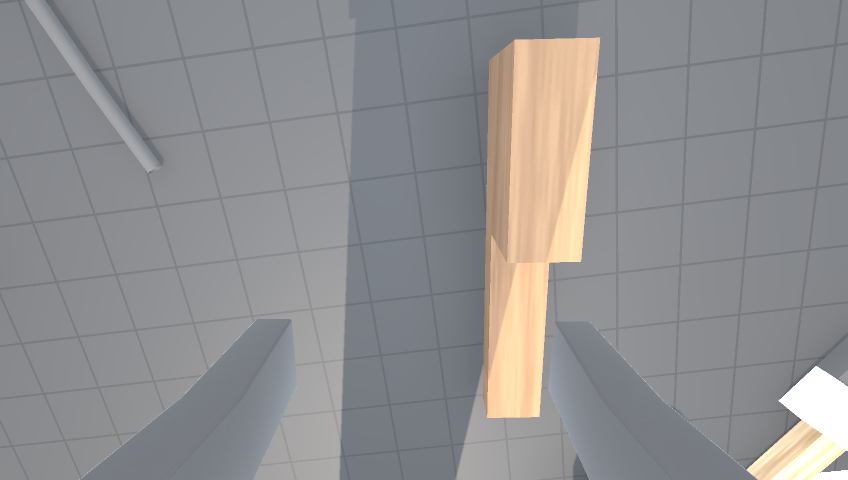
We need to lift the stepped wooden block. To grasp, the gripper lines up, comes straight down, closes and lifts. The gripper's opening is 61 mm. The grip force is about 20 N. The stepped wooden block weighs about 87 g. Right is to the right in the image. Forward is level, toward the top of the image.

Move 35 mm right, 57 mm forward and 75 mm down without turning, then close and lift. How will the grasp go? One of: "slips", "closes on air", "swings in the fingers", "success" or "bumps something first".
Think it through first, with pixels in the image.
Open fingertips: (437, 106) and (603, 107)
Their height above the table: 33 mm
Way in: clear.
The fingers overlap it by 22 mm from their tips.
Width at the pads: 26 mm
Once gripped, the pads press on it head-on.
Weight: about 87 g
Center of mass: (524, 209), 41 mm horizontally from the middle of where it's gripped
The pads can hold that.
Answer: success

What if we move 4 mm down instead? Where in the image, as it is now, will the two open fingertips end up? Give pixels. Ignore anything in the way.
(299, 344) and (546, 346)

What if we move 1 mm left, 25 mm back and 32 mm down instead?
(326, 369) and (513, 371)

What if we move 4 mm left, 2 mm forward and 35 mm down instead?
(312, 287) and (506, 288)

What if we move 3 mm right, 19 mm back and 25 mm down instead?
(333, 364) and (532, 365)

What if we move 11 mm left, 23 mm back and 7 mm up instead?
(246, 458) and (504, 460)

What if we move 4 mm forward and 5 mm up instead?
(284, 352) and (557, 354)

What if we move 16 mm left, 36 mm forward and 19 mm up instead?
(152, 228) and (506, 231)
